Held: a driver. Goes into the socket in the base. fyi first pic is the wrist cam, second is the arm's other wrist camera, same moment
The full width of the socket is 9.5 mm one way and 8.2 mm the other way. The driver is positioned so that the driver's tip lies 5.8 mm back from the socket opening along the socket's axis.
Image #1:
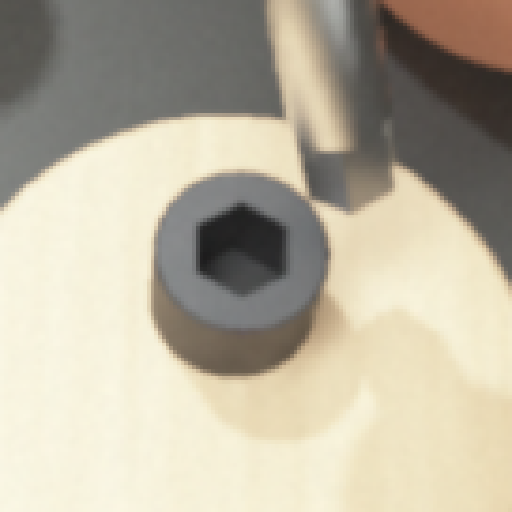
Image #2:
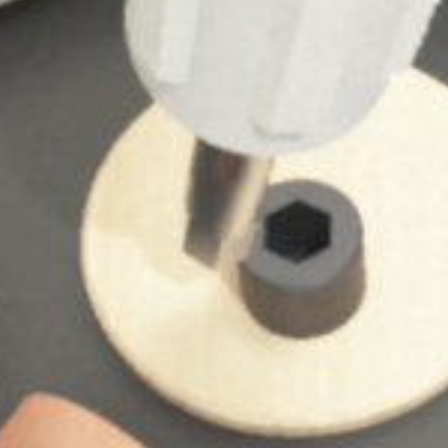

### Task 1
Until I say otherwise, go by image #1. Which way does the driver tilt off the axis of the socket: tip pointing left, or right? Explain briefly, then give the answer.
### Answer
Tip at (350, 177)
20 mm back along its center line: (326, 33)
If it were straight, that would be at (381, 67)
The difference has a component of 61.6 px left
At about 12.47 px/mm, that's 61.6 / 12.47 = 4.9 mm
Its upper end leans asin(4.9 / 20) = 14° that way, so its tip points right
Final answer: Right
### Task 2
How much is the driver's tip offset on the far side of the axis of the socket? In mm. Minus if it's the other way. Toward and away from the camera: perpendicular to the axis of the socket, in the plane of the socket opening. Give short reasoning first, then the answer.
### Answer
Image #1: tip at (350, 177), socket at (242, 249)
Image #2: tip at (214, 238), socket at (297, 231)
Let g be the gap along the axis, d the offset away from image #1's camera, and s the offset to the right in image #1
s ≈ 8.0 mm
In image #1 it looks 8.0 mm out along the axis: 0.41 g + 0.91 d - 0.04 s = 8.0
In image #2 it looks 0.4 mm out along the axis: 0.57 g - 0.77 d + 0.27 s = 0.4
Solving: g = 5.8 mm, d = 6.5 mm
Final answer: 6.5
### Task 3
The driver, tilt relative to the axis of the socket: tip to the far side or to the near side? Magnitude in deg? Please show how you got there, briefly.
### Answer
Tip at (350, 177)
20 mm back along its center line: (326, 33)
If it were straight, that would be at (381, 67)
The difference has a component of 26.3 px to the far side
At about 10.99 px/mm, that's 26.3 / 10.99 = 2.4 mm
Its upper end leans asin(2.4 / 20) = 7° that way, so its tip points to the near side
Final answer: Near side, 7°
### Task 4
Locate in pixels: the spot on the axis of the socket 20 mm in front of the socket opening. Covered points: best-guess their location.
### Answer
(260, 149)
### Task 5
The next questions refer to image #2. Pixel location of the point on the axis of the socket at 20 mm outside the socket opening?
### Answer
(284, 126)
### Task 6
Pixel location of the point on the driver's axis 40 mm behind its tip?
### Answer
(254, 63)
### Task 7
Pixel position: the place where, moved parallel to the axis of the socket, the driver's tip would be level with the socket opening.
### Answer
(220, 266)
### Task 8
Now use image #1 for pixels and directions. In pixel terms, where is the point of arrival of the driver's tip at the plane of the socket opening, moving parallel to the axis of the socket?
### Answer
(343, 205)
